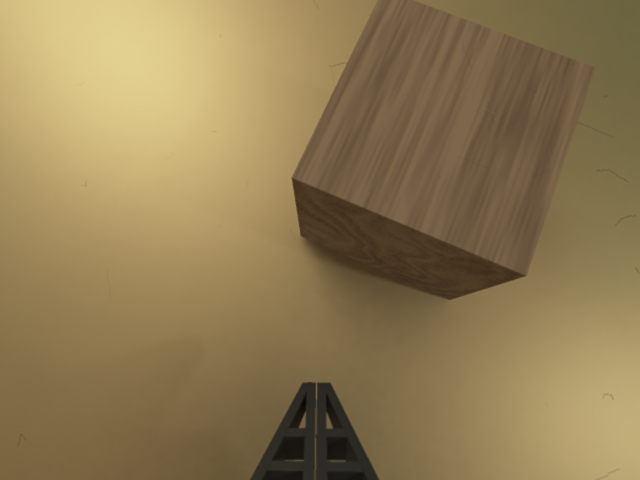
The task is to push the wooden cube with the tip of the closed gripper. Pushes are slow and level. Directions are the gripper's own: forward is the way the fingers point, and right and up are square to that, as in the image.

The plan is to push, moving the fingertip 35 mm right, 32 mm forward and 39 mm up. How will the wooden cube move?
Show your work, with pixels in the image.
The push goes from (316, 390) to (454, 185).
In the image, it goes mostly up.
The center of mass is at (421, 167). Projected to the push's height, it's at (436, 142).
The push's line passes right of the center of mass.
Pushing up, right of the center of mass, turns it counterclockwise.
Answer: It slides, and turns counterclockwise by about 15° (seen from above).
